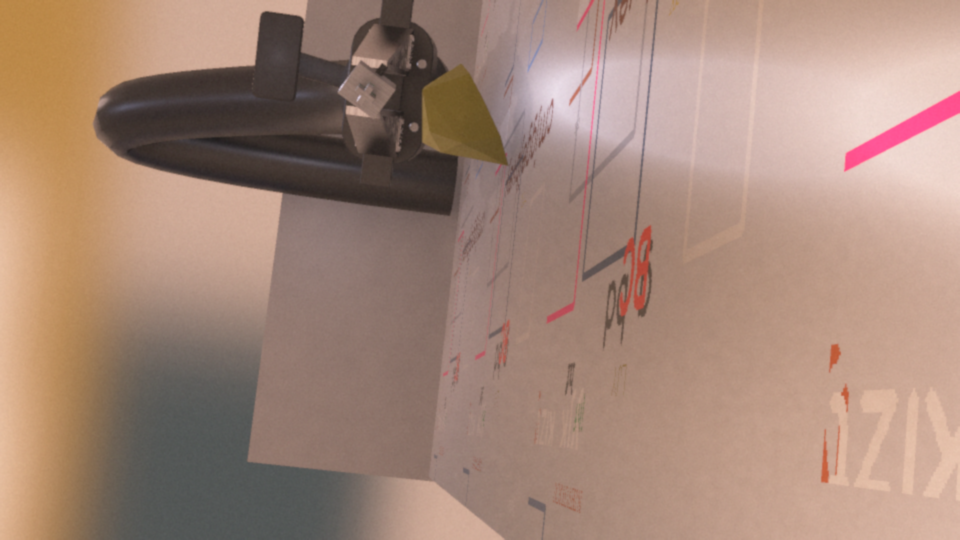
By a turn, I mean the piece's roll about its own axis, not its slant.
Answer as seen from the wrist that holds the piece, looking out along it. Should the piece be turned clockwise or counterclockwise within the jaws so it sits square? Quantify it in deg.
clockwise, 29 deg
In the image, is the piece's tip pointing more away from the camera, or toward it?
toward
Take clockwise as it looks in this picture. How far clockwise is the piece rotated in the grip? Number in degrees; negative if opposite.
29
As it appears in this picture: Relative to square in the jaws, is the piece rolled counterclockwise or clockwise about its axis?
clockwise
